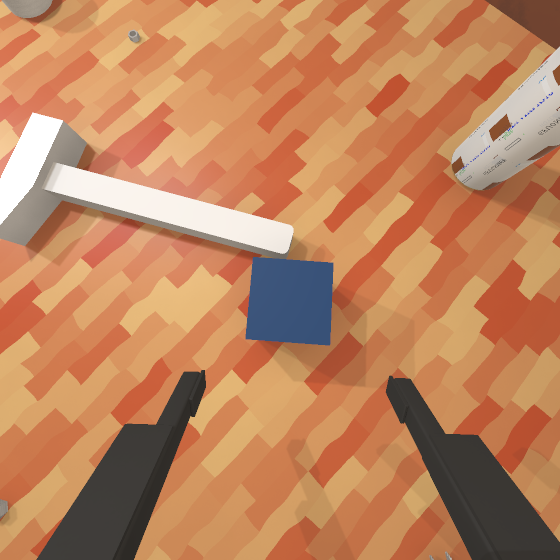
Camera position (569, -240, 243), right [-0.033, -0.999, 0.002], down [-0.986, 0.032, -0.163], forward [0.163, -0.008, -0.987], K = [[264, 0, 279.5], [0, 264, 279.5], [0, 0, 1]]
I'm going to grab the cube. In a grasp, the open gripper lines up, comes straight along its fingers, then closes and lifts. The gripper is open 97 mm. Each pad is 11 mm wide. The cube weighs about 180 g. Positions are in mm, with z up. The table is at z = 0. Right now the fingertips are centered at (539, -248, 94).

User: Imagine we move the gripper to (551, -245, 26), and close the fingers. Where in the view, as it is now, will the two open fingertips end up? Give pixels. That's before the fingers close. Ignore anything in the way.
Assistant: (226, 345) and (348, 349)

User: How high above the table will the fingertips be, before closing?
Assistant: 26 mm

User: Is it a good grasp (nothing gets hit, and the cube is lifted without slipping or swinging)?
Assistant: No

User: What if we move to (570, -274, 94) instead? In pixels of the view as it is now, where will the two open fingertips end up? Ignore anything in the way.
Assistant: (254, 317) and (429, 322)

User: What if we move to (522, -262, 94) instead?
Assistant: (232, 411) and (417, 417)

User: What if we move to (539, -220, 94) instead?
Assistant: (153, 379) and (334, 385)

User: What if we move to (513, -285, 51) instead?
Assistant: (277, 404) and (420, 408)

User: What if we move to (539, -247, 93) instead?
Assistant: (204, 377) and (384, 383)

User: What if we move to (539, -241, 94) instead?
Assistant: (192, 378) and (373, 384)

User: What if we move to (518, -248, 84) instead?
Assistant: (210, 412) and (383, 418)

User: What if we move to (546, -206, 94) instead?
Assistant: (128, 367) and (308, 373)
